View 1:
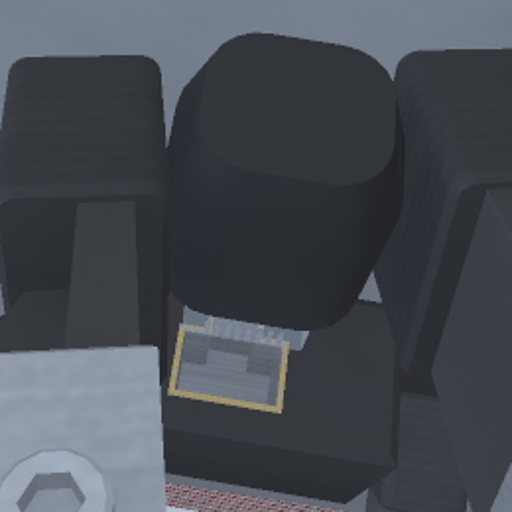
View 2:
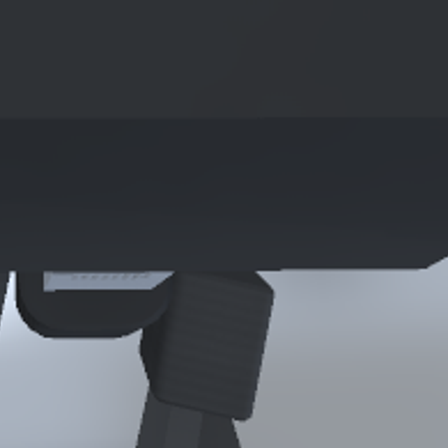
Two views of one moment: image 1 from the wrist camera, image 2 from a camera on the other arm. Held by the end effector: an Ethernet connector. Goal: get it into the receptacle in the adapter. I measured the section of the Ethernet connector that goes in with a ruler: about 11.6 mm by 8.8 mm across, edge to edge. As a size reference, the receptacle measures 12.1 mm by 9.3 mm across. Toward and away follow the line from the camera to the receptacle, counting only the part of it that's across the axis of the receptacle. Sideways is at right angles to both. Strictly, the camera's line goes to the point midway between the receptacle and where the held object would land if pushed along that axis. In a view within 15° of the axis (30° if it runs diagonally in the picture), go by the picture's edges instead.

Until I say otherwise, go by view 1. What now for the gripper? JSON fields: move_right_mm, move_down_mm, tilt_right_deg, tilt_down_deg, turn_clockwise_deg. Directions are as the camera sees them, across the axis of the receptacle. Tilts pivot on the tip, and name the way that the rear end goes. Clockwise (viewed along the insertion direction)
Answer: {"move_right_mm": 0.0, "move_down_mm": 0.0, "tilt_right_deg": -1, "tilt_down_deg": 4, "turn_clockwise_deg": 0}
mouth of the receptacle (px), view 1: (229, 367)
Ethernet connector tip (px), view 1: (245, 309)
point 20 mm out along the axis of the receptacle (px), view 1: (242, 318)
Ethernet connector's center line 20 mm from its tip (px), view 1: (269, 216)
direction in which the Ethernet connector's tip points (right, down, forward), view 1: [-0.07, 0.58, 0.81]
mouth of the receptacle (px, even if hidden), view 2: (142, 171)
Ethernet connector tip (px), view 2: (112, 238)
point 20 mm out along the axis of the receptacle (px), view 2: (115, 231)
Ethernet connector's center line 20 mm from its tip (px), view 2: (91, 264)
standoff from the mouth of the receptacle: 22.9 mm
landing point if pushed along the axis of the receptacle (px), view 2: (142, 170)
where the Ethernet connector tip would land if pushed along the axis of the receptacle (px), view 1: (229, 367)
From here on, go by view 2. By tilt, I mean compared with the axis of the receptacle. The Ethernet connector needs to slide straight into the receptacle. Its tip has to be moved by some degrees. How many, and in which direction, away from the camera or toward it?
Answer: 4 degrees, away from the camera.
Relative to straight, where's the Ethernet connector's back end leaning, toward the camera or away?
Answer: It's leaning away from the camera.
